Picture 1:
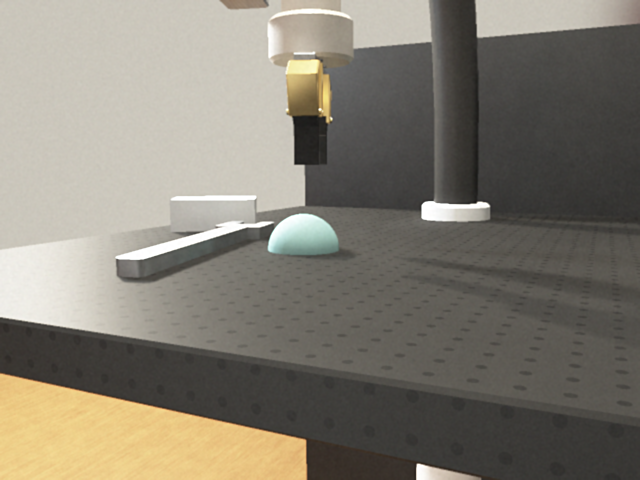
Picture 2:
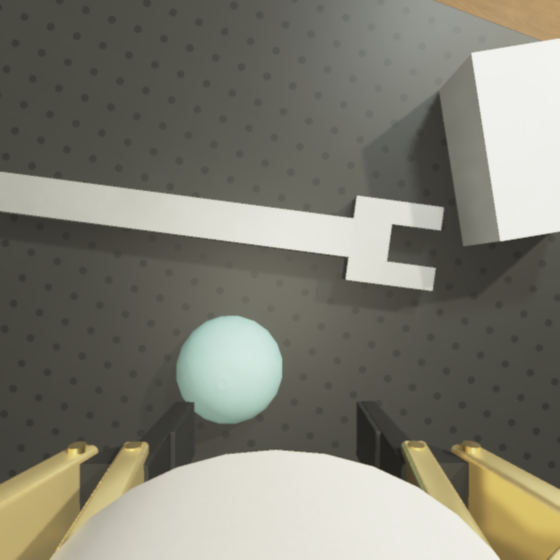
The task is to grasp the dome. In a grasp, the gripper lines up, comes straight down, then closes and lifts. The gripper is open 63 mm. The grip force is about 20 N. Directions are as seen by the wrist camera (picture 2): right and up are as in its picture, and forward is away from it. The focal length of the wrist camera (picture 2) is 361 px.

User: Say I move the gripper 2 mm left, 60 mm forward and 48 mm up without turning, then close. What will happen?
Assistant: The fingers miss it, and close on air.

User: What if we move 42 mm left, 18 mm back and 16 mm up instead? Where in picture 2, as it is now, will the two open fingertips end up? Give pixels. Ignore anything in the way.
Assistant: [59, 404] and [244, 404]

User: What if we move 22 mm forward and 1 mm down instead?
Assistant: [206, 411] and [345, 411]

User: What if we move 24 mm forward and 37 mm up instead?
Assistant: [206, 324] and [345, 324]

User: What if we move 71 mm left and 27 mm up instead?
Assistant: [11, 358] and [174, 358]
